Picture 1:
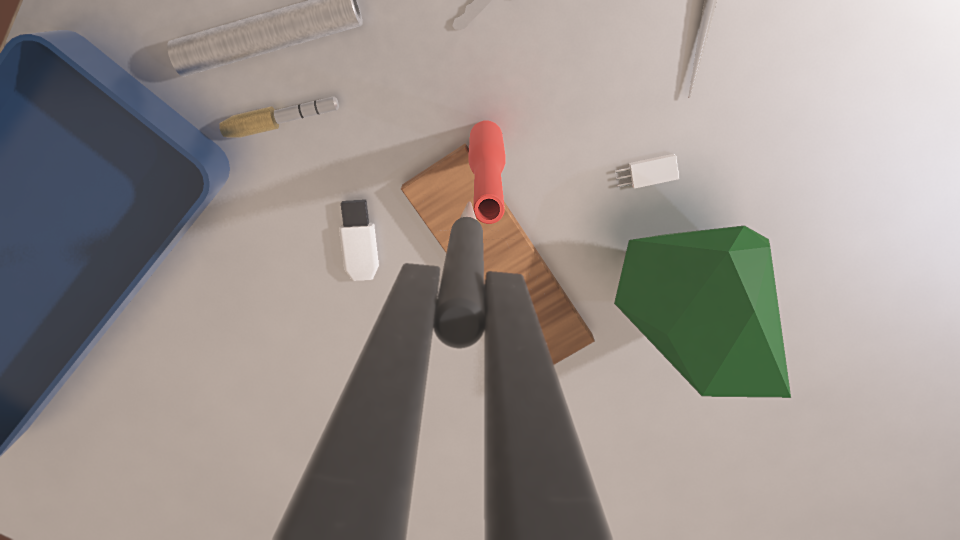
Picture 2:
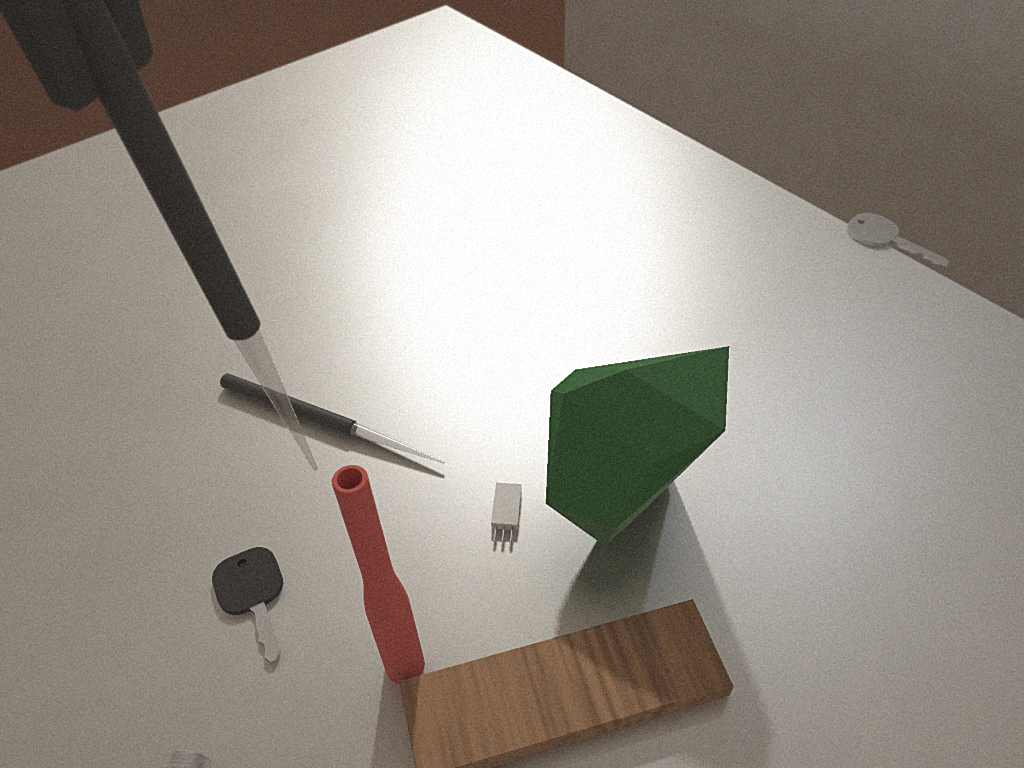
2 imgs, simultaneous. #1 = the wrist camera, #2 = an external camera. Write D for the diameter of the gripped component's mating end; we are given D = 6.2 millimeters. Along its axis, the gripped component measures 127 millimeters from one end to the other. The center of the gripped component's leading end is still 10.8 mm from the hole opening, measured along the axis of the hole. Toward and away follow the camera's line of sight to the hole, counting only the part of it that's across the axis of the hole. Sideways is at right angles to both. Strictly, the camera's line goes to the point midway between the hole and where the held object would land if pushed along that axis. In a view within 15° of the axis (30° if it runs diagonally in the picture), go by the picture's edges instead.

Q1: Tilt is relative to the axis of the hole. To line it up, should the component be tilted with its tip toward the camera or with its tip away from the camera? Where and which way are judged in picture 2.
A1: Tilt it 5° with its tip away from the camera.

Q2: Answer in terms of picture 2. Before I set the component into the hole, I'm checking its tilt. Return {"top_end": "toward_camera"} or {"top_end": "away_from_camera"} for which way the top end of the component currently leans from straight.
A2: {"top_end": "away_from_camera"}
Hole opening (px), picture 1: (489, 209)
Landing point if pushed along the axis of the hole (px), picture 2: (323, 492)
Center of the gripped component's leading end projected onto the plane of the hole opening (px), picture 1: (469, 194)
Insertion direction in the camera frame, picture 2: [0.03, 0.67, 0.75]
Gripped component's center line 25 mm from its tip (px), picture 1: (468, 216)
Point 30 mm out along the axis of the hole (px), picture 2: (328, 408)
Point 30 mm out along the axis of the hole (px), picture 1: (490, 238)

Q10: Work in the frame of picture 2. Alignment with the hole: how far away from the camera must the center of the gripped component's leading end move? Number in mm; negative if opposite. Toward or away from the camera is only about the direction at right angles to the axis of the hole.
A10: 2

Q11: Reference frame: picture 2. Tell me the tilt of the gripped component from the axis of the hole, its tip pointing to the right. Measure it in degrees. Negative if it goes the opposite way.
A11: 6

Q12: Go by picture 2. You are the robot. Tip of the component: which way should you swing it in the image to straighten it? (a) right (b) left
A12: b
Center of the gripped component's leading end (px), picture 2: (315, 468)
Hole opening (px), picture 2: (349, 478)

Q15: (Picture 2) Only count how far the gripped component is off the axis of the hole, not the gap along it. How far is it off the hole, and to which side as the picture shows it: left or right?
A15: 8 mm to the left

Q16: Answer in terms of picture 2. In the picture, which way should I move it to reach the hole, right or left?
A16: right
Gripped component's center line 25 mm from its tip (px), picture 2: (282, 404)
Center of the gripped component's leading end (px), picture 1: (469, 203)

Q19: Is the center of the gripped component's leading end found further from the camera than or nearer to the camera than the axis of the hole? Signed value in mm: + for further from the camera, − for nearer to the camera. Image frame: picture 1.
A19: -5

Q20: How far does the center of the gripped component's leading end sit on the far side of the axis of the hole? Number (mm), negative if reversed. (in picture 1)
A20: -5
